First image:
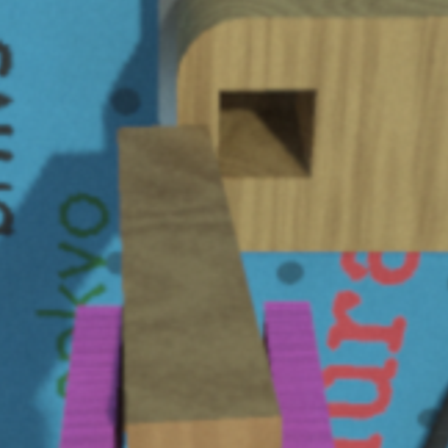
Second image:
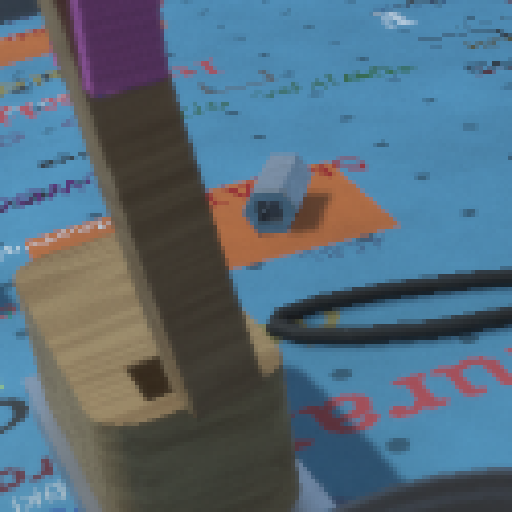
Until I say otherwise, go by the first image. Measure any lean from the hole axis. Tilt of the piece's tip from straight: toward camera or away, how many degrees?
Away, 6.8°
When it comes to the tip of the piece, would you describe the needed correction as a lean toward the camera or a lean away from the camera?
Toward
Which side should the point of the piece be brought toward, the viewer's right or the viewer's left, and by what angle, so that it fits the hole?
The viewer's right, 3.4°
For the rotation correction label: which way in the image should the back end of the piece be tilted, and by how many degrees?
Left, 3.4°
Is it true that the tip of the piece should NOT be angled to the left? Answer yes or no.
yes
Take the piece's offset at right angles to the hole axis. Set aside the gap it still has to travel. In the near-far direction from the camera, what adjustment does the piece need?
Move it nearer the camera.
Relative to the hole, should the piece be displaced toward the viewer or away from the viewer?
Toward the viewer
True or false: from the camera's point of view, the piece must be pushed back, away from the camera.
False
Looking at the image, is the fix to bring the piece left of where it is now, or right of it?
The fix is to bring it right.
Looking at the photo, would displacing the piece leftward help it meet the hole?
No
